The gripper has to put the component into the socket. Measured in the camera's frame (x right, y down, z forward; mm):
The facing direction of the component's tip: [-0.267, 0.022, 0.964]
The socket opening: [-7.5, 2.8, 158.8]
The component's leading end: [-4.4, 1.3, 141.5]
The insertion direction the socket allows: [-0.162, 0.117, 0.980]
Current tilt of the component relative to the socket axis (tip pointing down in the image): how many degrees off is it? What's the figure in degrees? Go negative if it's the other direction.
-5.3

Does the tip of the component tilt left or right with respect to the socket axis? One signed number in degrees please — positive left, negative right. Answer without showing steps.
+6.2

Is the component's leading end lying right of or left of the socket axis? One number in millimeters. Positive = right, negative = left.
+0.2

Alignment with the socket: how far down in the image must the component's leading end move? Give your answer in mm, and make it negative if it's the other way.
-0.5
